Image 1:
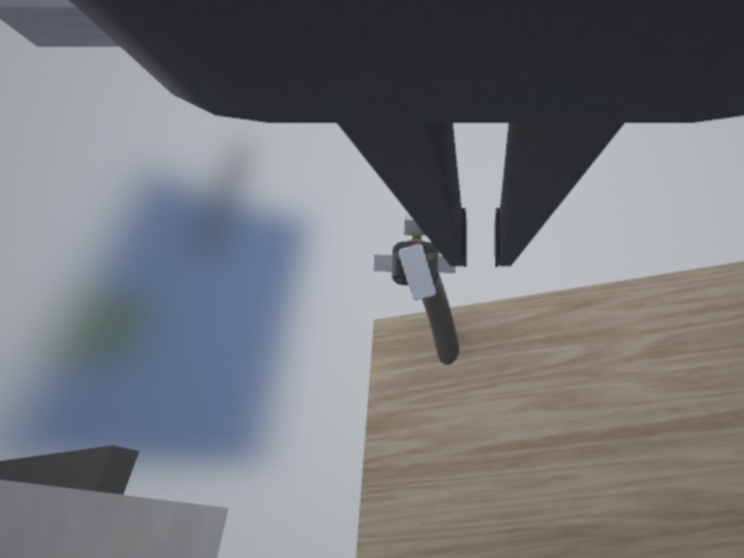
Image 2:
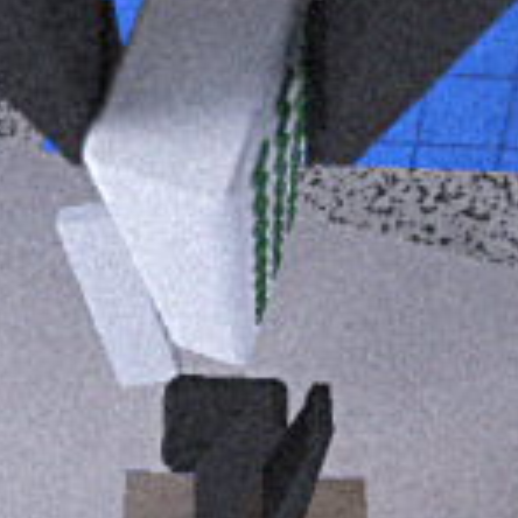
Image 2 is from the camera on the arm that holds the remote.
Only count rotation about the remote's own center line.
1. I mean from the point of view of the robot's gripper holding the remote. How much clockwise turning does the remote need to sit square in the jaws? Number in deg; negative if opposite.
-18

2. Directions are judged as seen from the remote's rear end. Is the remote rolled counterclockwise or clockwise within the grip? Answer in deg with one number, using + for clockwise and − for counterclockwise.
18

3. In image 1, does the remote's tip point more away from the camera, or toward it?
toward

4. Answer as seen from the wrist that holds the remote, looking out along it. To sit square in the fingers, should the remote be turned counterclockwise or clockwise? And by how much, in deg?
counterclockwise, 18°

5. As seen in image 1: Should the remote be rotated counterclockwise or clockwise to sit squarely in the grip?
clockwise
